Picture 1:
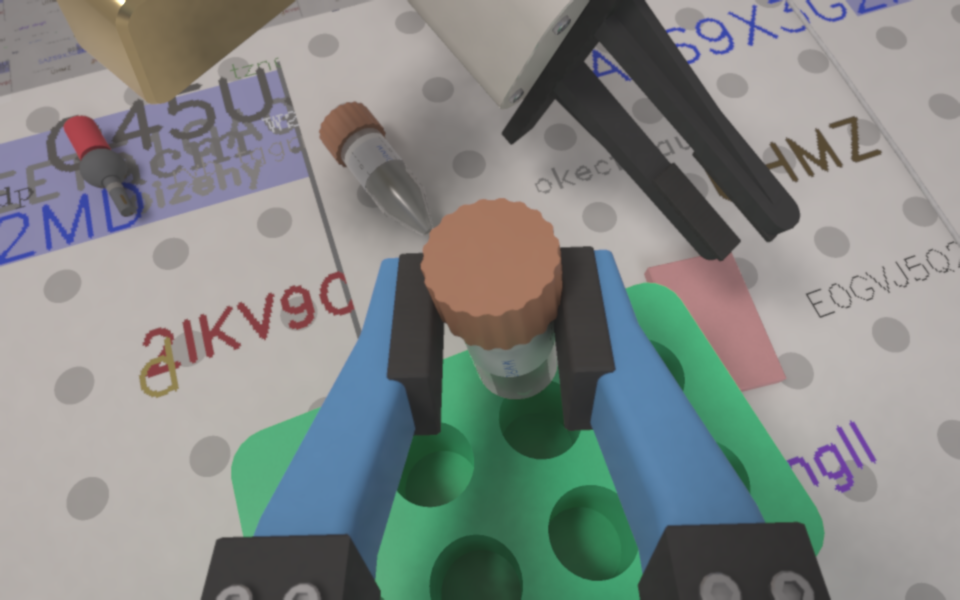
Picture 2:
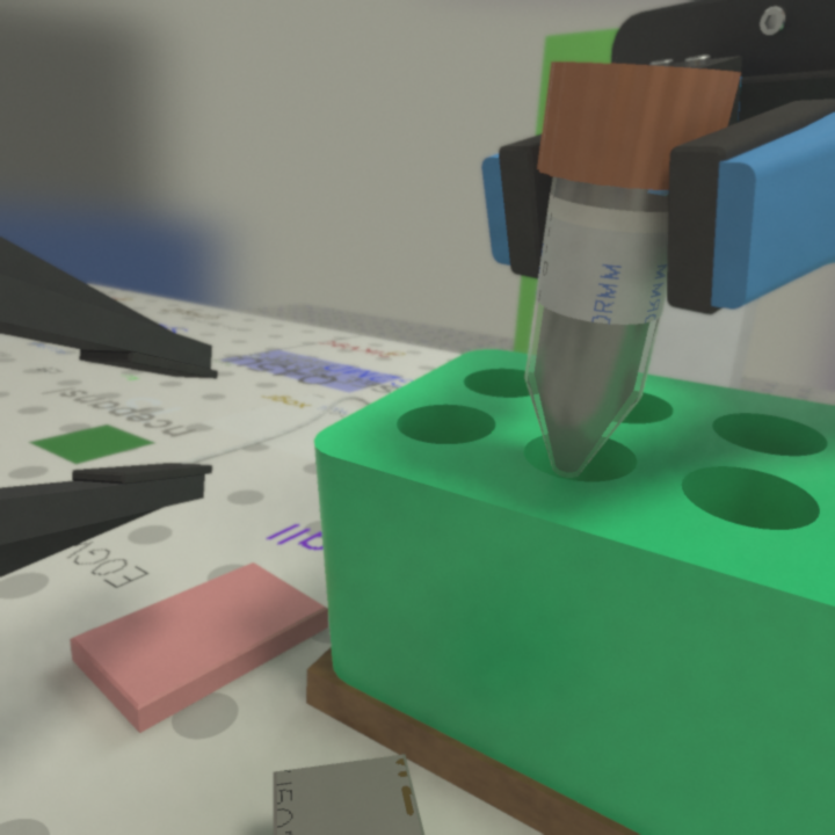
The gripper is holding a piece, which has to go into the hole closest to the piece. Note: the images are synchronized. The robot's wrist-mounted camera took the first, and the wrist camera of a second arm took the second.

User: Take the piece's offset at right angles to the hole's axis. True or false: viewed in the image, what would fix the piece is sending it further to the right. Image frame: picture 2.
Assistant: True

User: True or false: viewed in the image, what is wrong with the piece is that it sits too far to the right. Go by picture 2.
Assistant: False

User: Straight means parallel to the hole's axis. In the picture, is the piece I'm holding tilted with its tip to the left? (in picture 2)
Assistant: Yes

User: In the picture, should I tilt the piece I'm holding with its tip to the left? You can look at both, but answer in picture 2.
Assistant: No

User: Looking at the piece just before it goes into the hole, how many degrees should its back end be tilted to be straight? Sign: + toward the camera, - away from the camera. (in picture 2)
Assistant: -4°

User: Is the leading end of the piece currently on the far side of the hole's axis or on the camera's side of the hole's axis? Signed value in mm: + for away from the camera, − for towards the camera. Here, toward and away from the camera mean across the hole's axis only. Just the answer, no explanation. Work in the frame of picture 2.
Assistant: -8.4

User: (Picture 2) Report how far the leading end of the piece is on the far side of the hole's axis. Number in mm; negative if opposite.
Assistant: -8.4

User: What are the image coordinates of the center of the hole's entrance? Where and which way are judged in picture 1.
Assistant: (540, 417)

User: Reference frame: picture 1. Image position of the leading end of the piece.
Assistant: (523, 386)

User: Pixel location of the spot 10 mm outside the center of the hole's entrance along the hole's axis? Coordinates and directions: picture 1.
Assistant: (542, 404)

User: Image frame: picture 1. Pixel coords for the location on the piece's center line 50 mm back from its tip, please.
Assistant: (497, 285)

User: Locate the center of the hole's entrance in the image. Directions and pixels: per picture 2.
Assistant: (579, 454)

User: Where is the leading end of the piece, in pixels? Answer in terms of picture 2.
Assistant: (566, 470)

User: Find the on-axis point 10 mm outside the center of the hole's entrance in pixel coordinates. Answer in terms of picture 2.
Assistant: (584, 403)

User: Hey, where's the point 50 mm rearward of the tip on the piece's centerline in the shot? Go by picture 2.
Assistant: (626, 153)

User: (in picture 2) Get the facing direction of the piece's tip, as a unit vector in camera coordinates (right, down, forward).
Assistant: [-0.06, 0.88, 0.48]

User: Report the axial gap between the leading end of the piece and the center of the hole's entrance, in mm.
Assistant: 0.9 mm

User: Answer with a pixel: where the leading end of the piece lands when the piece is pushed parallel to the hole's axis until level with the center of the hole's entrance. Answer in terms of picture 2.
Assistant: (565, 475)

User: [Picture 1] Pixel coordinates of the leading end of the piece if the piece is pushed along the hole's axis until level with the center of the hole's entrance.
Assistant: (523, 387)

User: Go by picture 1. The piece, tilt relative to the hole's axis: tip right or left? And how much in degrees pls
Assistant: Right, 6°

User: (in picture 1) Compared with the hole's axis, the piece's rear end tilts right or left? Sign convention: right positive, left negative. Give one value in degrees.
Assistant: -6

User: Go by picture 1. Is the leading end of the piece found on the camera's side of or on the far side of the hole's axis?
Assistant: Far side

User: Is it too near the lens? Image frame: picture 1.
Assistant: No
